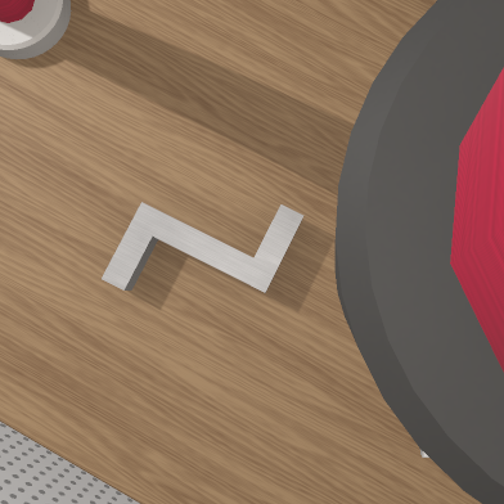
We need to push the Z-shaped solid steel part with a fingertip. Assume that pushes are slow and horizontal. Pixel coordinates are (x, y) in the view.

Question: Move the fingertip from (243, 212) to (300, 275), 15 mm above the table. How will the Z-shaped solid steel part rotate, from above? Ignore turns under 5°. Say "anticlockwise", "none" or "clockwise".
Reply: clockwise
